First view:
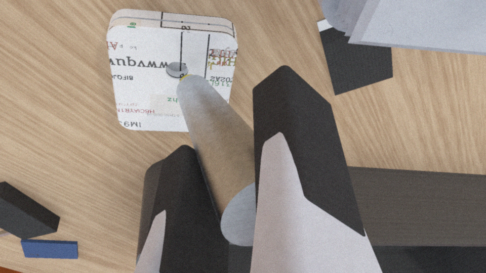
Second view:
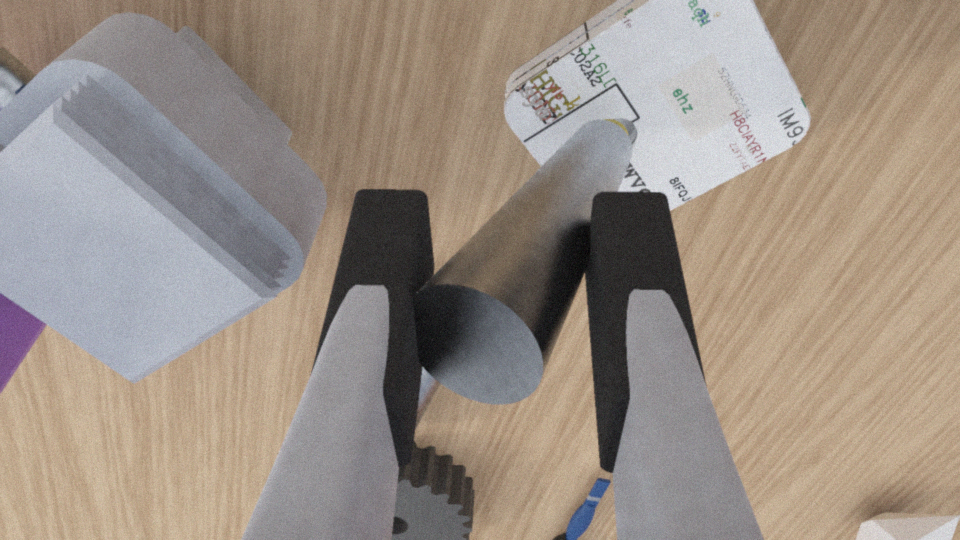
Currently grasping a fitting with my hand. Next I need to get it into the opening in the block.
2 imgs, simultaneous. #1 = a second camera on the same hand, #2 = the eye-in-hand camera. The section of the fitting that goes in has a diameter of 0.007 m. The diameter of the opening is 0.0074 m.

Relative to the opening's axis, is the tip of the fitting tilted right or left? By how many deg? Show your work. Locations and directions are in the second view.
Tip at [610, 135]
50 mm back along its center line: [506, 293]
If it were straight, that would be at [646, 322]
The difference has a component of 131.6 px left
At about 7.57 px/mm, that's 131.6 / 7.57 = 17.4 mm
Its rear end leans asin(17.4 / 50) = 20° that way, so its tip points right
=> 20 deg right

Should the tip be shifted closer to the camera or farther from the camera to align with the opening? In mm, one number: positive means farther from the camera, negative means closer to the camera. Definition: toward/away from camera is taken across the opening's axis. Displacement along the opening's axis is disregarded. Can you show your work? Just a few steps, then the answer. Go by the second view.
The second view: tip at [610, 135], opening at [618, 136]
The first view: tip at [189, 83], opening at [177, 71]
Let g be the gap along the axis, d the offset away from the second view's camera, and s the offset to the right in the second view
s ≈ -1.3 mm
In the second view it looks -0.4 mm out along the axis: 0.49 g + 0.87 d + 0.01 s = -0.4
In the first view it looks 3.8 mm out along the axis: 0.64 g - 0.26 d + 0.72 s = 3.8
Solving: g = 5.9 mm, d = -3.8 mm
=> 3.8

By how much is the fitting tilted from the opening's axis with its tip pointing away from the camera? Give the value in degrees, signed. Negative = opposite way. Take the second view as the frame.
8
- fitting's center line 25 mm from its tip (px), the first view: [211, 121]
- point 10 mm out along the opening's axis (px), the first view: [176, 91]
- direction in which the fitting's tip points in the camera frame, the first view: [-0.36, -0.53, 0.76]
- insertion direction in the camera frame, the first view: [-0.09, -0.76, 0.64]
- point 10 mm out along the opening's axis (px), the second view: [623, 162]
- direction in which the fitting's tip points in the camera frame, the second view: [0.41, -0.56, 0.72]
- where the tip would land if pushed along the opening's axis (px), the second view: [607, 120]
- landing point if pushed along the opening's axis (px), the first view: [189, 72]
